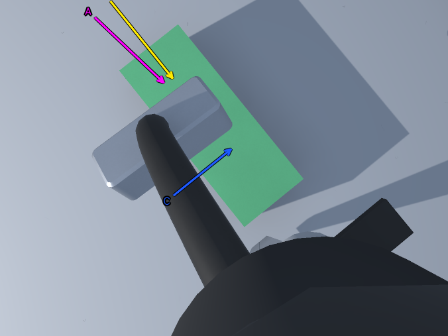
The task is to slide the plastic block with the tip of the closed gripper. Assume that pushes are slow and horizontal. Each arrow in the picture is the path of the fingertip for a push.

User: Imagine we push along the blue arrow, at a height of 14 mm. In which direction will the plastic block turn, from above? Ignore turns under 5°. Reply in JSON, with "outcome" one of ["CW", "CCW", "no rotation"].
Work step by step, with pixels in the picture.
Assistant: The push goes from [174, 194] to [230, 149].
In the picture, it goes mostly right.
The center of mass is at [211, 126].
The push's line passes below the center of mass.
Pushing right, below the center of mass, turns it counterclockwise.
Answer: {"outcome": "CCW"}
